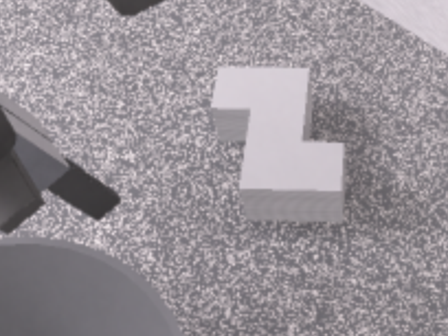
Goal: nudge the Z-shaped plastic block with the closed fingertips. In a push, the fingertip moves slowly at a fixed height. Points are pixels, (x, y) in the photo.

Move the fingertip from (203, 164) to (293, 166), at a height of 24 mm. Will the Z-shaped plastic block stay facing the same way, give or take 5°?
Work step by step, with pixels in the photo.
In the photo, it goes mostly right.
The center of mass is at (278, 141). Projected to the push's height, it's at (276, 130).
The push's line passes below the center of mass.
Pushing right, below the center of mass, turns it counterclockwise.
Answer: No
